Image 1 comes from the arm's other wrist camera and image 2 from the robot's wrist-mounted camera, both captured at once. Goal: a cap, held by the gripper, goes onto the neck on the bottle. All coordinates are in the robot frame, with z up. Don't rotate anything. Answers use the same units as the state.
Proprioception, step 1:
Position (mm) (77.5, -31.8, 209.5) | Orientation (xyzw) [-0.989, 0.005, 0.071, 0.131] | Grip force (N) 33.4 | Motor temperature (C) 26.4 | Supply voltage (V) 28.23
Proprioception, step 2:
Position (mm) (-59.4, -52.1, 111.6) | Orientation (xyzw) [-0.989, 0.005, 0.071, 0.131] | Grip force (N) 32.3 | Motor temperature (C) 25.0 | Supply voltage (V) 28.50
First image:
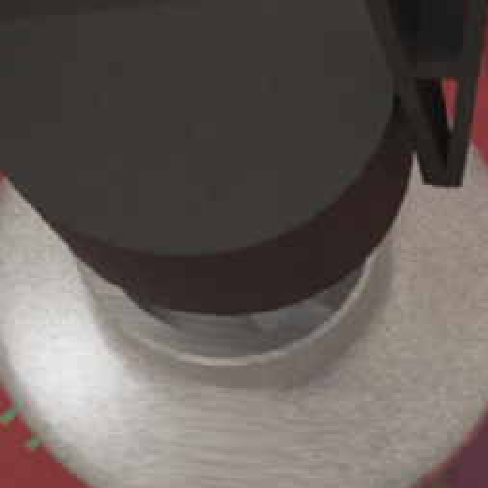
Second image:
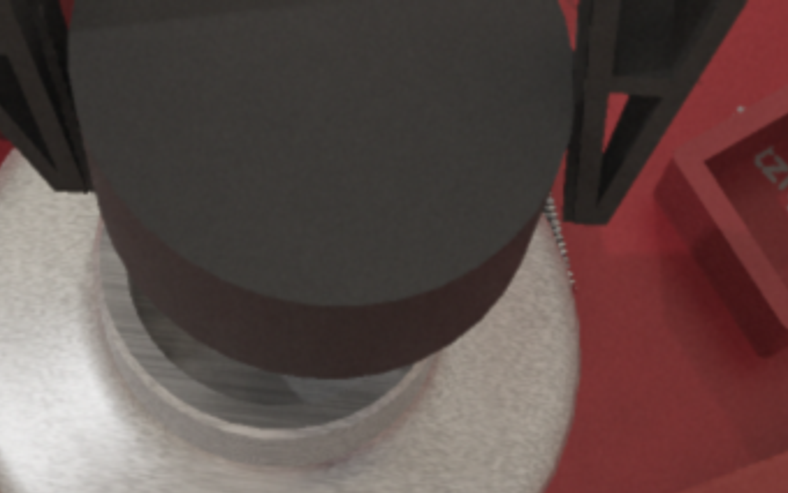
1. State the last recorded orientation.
[-0.989, 0.005, 0.071, 0.131]

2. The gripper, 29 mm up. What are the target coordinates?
(-59.4, -52.1, 140.6)

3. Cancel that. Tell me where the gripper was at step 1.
(77.5, -31.8, 209.5)
